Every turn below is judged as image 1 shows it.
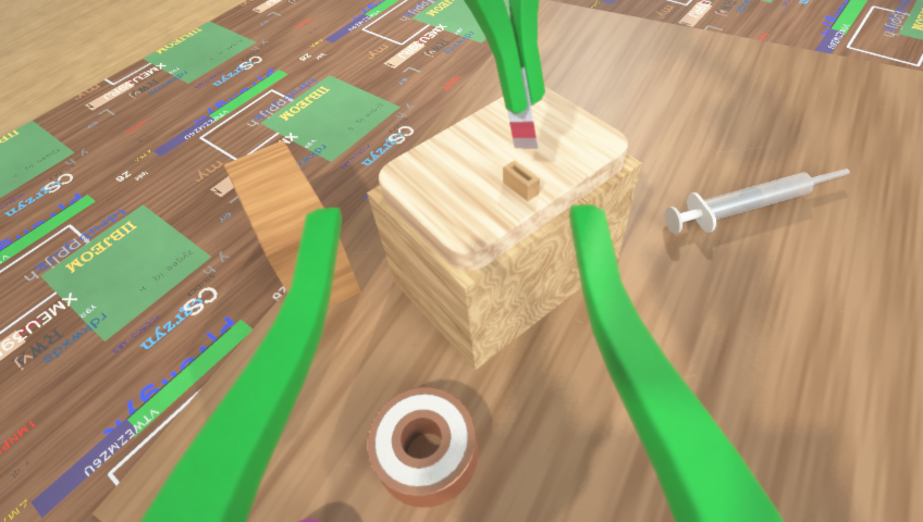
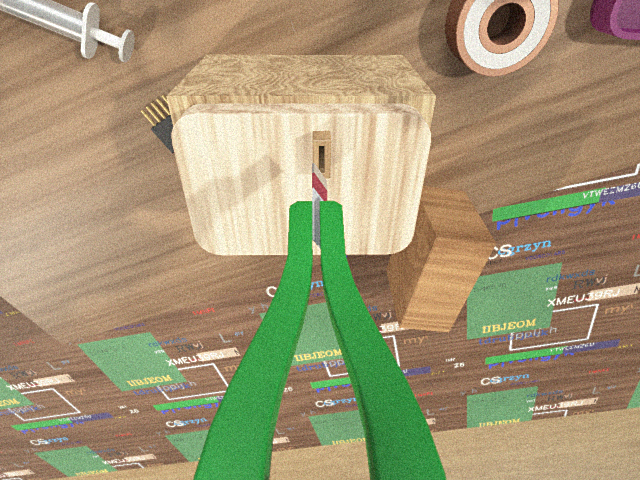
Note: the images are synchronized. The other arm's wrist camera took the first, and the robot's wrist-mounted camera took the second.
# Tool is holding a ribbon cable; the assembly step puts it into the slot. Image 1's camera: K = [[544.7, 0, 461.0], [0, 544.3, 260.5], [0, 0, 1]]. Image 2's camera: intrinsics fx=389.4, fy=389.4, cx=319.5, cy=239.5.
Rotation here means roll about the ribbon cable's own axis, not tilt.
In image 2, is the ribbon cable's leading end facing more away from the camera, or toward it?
Away
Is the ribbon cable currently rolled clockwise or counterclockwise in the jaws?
Counterclockwise
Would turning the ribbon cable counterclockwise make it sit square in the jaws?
No
